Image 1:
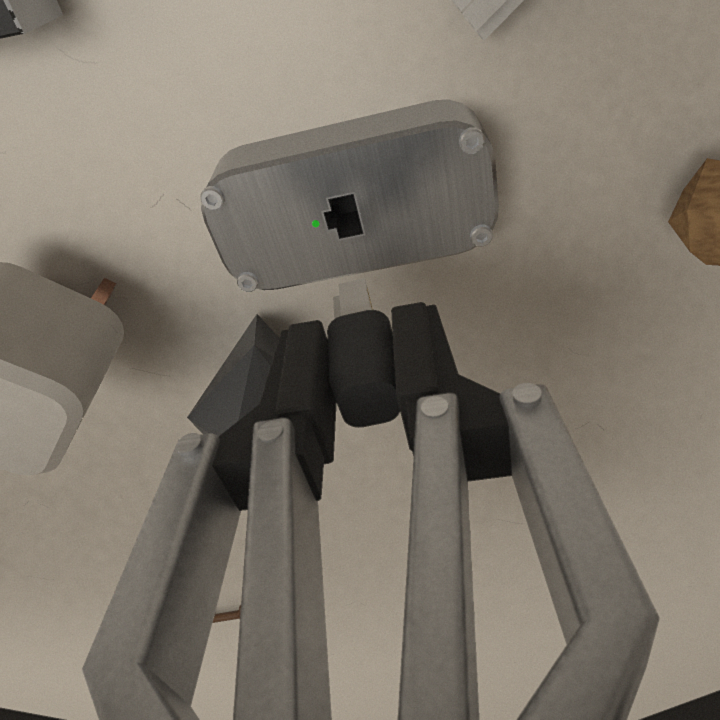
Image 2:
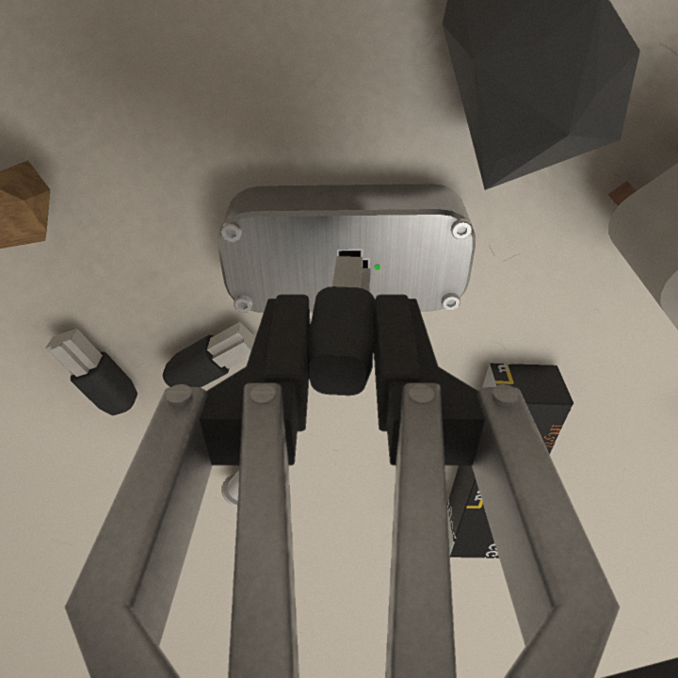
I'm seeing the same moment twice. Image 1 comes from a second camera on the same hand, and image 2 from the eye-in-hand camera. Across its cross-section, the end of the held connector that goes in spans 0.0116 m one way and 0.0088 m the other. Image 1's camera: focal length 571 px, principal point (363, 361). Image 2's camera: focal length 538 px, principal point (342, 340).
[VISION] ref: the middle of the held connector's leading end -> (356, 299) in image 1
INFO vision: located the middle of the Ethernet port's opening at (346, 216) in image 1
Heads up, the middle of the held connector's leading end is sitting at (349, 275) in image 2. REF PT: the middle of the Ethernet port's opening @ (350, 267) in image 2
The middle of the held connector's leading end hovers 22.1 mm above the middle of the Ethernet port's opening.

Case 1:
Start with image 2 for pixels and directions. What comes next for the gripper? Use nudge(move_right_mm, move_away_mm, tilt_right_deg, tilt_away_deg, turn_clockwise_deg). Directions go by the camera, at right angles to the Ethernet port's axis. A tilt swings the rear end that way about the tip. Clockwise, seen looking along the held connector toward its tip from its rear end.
nudge(0.2, 11.8, 4, 0, -1)
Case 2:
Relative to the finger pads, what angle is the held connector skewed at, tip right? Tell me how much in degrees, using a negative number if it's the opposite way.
4
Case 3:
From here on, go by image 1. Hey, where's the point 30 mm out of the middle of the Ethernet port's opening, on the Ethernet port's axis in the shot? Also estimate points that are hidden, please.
(343, 277)
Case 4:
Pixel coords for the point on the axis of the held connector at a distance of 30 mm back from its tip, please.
(366, 379)
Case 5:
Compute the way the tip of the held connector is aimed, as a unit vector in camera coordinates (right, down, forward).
[-0.07, -0.64, 0.77]
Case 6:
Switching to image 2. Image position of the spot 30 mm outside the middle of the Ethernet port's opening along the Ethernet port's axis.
(351, 328)
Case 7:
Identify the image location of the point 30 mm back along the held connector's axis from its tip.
(340, 350)
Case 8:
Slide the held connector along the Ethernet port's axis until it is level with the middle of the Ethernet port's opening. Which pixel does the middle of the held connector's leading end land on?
(348, 233)
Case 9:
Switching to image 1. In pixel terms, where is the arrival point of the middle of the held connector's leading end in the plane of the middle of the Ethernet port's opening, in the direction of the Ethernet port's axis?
(357, 254)
